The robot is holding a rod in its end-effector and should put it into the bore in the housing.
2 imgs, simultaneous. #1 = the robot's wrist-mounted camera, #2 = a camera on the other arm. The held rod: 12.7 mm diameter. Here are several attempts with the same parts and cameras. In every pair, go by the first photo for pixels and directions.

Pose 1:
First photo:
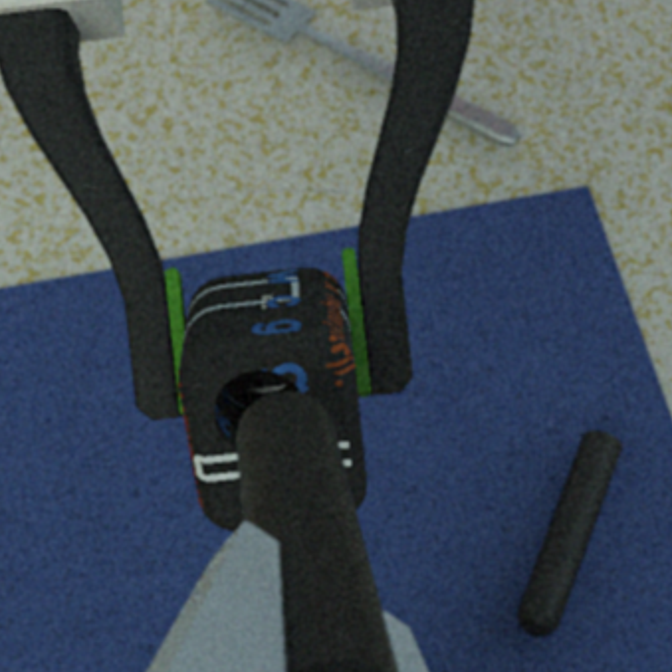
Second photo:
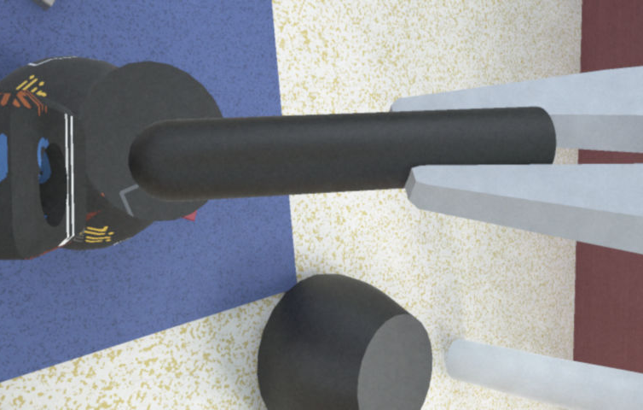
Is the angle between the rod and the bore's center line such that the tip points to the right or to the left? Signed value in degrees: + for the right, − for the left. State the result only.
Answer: -3.5
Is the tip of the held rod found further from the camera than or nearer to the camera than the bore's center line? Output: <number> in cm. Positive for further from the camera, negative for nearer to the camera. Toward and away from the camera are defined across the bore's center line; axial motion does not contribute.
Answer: -0.44
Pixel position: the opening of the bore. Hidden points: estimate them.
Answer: (260, 413)
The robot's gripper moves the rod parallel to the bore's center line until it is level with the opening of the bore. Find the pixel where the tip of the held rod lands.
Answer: (282, 384)
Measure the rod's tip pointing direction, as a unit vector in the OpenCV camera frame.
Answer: [-0.10, -0.45, 0.89]

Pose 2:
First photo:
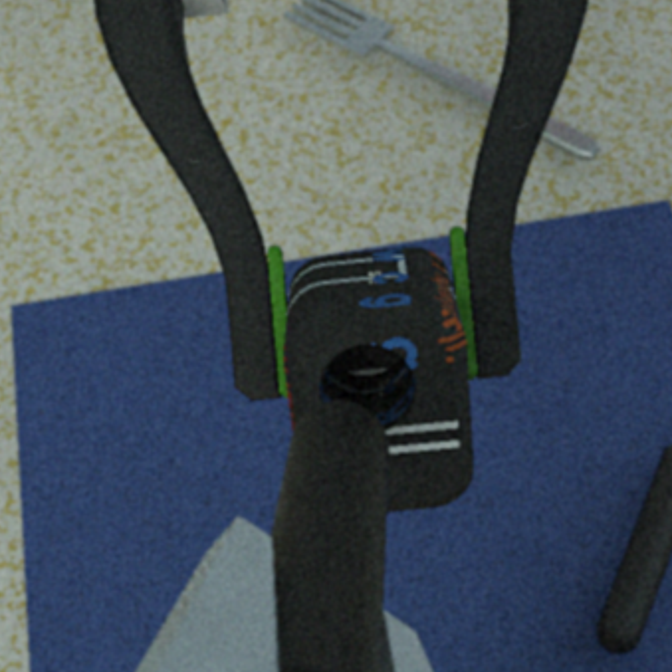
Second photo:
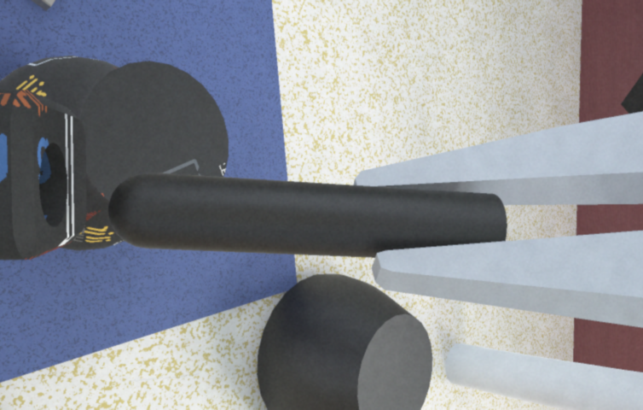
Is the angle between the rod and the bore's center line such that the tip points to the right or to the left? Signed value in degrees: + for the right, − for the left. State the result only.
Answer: 2.9
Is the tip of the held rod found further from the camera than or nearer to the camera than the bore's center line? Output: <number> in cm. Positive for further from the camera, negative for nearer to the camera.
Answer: 0.25
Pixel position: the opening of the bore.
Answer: (367, 390)
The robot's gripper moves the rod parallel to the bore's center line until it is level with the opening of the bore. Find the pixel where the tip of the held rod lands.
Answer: (341, 408)
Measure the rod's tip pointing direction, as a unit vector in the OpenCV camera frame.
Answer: [0.05, -0.44, 0.90]

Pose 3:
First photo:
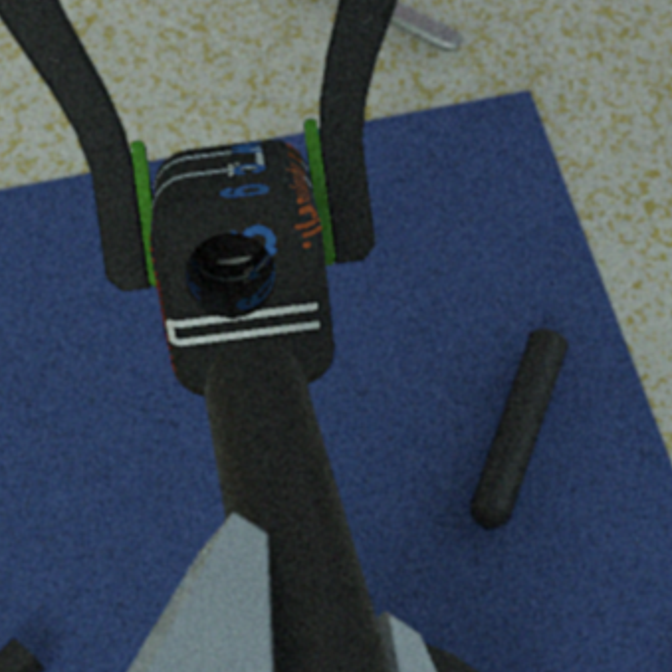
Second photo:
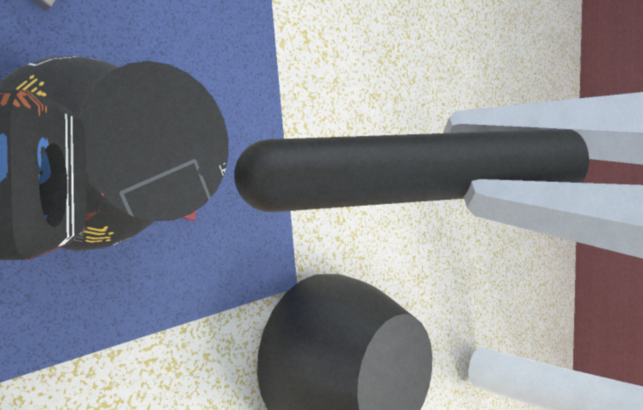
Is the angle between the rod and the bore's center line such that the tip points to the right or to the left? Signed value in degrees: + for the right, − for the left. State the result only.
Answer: -4.2
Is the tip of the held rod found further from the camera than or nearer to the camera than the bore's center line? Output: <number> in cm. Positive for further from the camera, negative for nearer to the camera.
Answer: 0.12
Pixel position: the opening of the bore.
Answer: (231, 276)
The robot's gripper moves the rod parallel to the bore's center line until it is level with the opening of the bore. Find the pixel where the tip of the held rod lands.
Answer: (243, 283)
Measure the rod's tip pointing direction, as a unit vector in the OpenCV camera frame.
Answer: [-0.17, -0.59, 0.79]

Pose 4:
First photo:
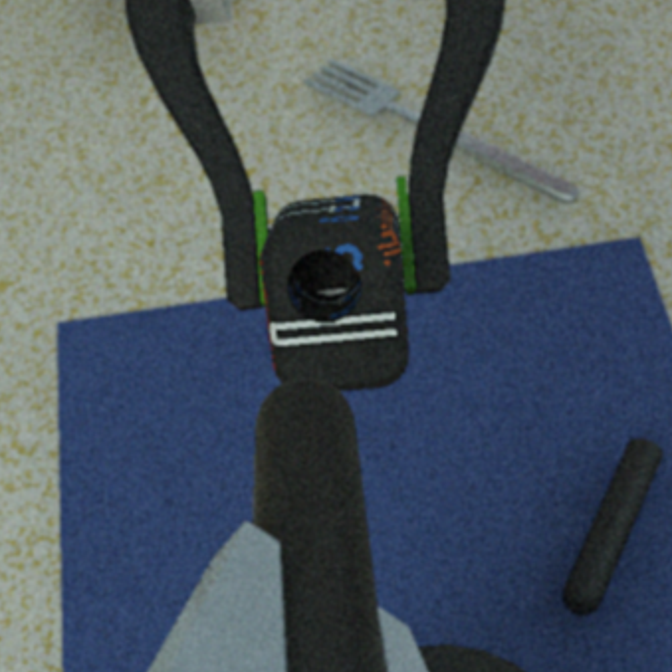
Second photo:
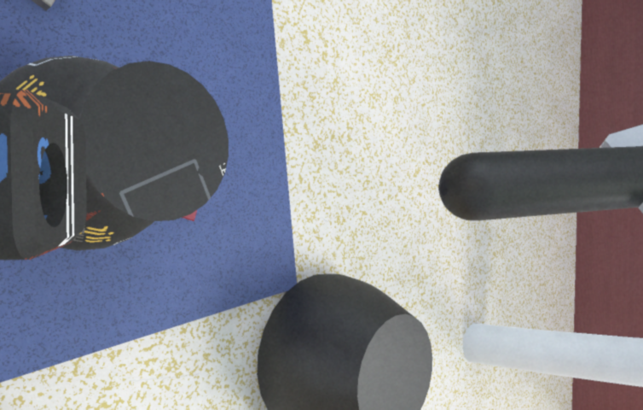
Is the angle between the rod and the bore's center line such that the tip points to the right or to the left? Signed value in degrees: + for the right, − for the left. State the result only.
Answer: -4.3
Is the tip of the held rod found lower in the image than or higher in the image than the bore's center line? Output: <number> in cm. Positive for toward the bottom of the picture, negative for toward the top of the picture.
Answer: 0.02
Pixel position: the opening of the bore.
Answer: (324, 287)
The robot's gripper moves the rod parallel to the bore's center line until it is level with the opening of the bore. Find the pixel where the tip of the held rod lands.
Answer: (325, 288)
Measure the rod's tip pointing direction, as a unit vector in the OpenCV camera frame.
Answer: [-0.04, -0.50, 0.87]

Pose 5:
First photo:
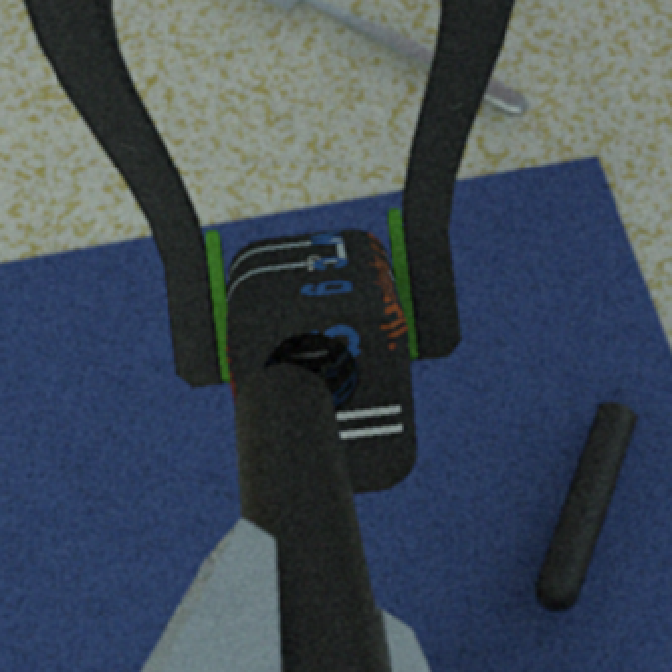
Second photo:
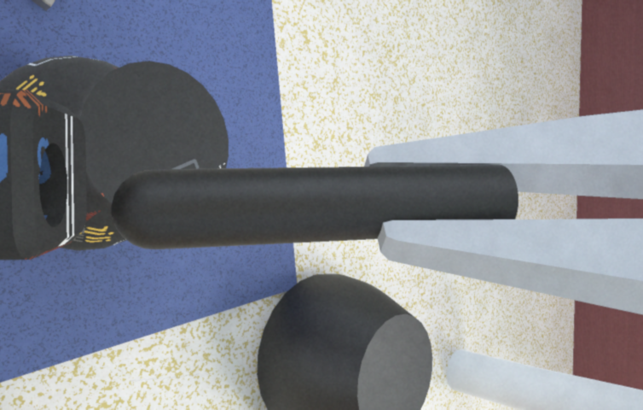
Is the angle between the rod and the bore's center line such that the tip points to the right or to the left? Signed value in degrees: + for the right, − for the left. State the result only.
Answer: -2.0
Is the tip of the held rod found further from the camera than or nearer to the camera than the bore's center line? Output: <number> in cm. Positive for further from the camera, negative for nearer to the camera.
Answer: -0.25
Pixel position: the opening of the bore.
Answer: (310, 377)
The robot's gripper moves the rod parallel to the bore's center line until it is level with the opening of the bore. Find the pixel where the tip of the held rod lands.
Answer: (280, 363)
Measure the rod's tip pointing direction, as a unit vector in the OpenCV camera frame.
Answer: [-0.09, -0.53, 0.84]
